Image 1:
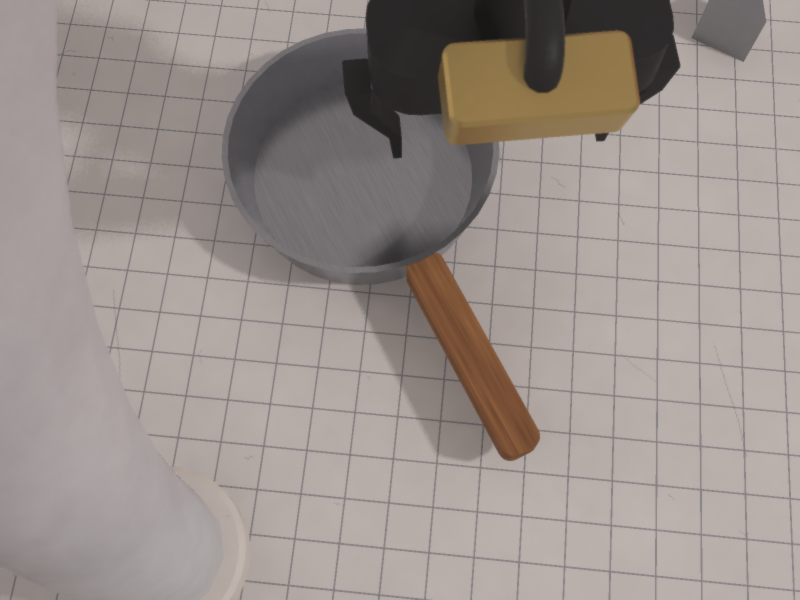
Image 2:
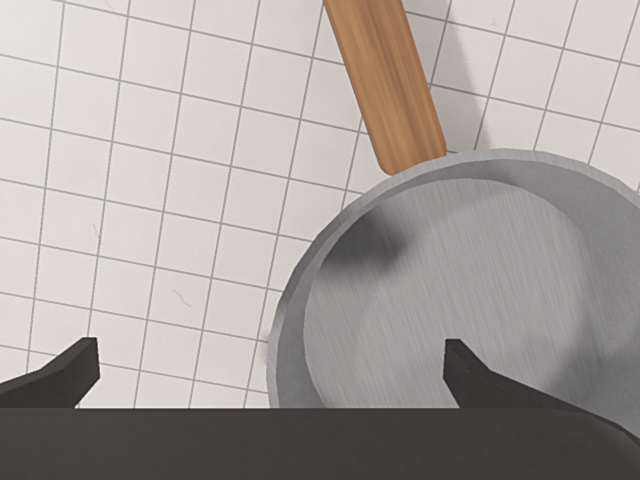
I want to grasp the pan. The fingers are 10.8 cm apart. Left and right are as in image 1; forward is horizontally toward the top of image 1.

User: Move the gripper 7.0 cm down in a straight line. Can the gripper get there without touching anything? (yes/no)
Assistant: no
